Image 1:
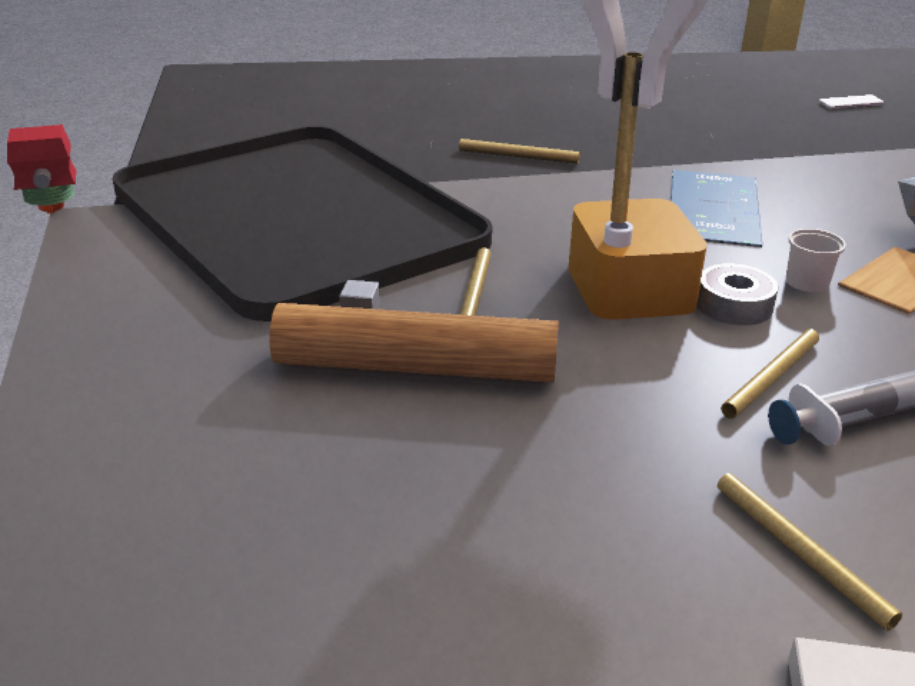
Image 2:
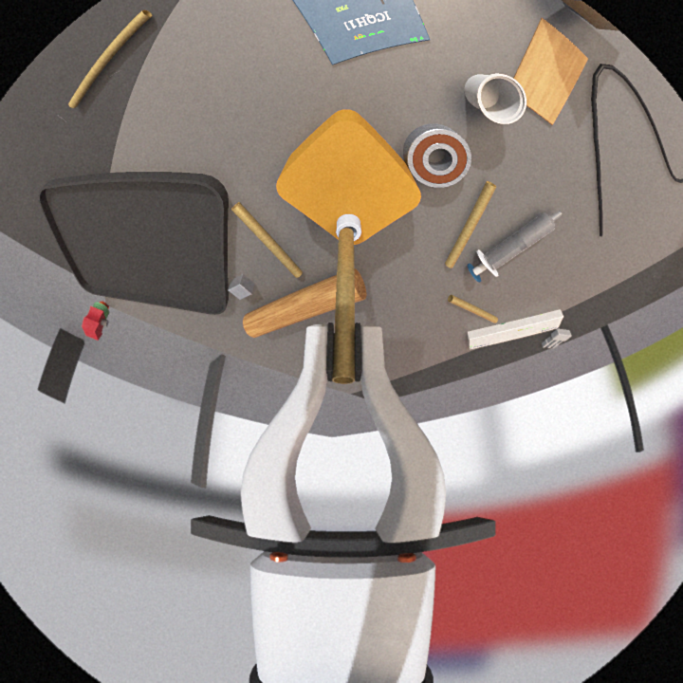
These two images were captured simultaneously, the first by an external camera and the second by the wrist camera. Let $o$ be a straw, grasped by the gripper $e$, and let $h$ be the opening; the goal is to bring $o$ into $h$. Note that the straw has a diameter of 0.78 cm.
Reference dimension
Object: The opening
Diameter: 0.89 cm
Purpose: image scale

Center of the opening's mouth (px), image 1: (619, 225)
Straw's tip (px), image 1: (618, 219)
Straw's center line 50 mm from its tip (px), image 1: (627, 119)
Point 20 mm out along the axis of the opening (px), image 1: (623, 186)
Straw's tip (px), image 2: (346, 233)
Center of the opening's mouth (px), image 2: (348, 232)
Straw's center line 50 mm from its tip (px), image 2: (344, 310)
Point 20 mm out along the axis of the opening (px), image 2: (349, 257)
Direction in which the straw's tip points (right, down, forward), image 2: [0.02, -0.87, 0.48]
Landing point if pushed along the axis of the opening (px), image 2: (346, 231)
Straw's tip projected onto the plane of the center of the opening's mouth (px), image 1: (617, 224)
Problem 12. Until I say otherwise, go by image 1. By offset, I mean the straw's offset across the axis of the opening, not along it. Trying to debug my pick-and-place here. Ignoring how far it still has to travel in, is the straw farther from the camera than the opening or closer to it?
Farther
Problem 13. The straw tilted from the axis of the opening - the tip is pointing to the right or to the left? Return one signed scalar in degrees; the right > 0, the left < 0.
+1.1
